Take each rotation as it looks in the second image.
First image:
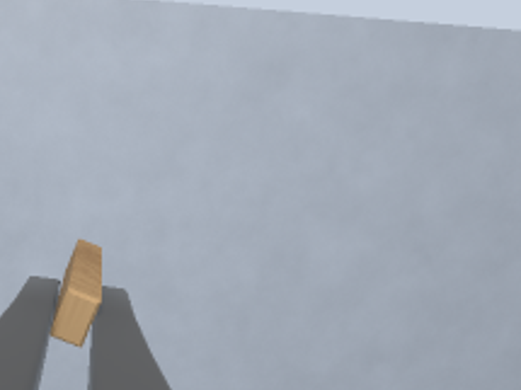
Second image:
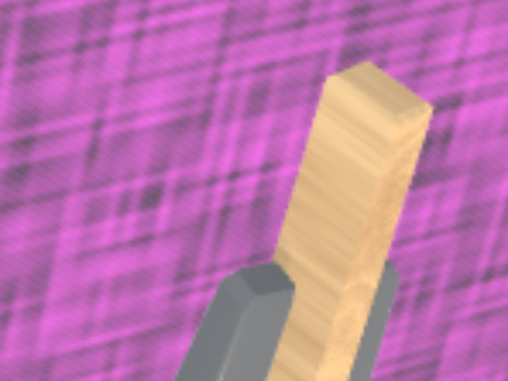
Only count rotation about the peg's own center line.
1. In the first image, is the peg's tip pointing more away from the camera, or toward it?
away
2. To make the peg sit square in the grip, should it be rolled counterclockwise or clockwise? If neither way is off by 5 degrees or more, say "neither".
clockwise
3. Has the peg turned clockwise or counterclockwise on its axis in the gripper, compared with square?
counterclockwise
